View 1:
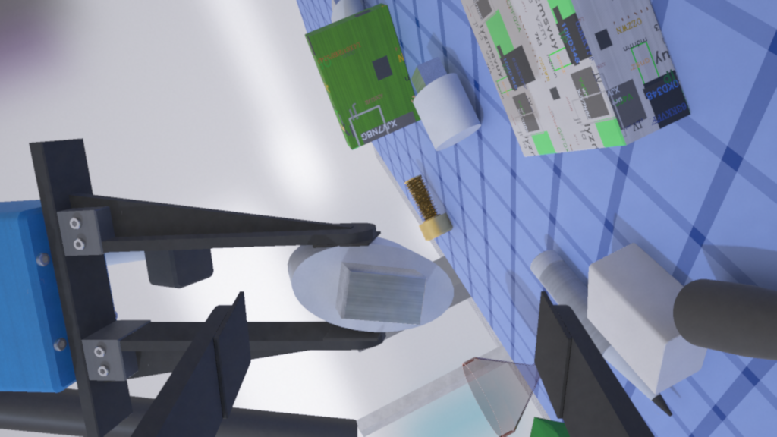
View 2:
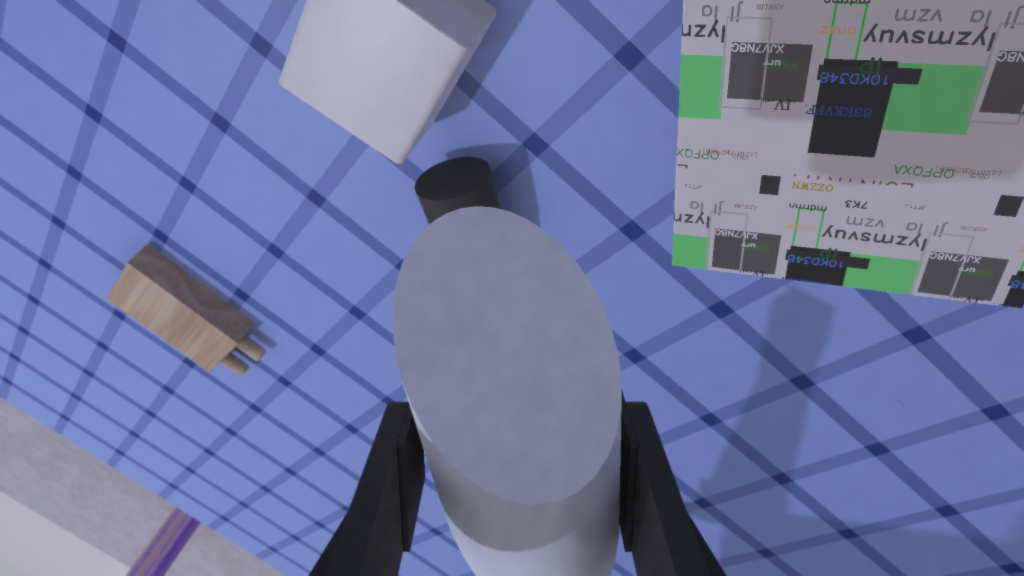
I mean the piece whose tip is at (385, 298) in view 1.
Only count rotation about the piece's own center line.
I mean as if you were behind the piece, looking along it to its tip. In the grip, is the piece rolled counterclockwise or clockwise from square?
Counterclockwise
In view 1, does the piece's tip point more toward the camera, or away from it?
Toward
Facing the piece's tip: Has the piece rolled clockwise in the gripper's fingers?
Yes
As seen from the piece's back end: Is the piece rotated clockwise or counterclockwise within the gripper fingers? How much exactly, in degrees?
14 degrees counterclockwise
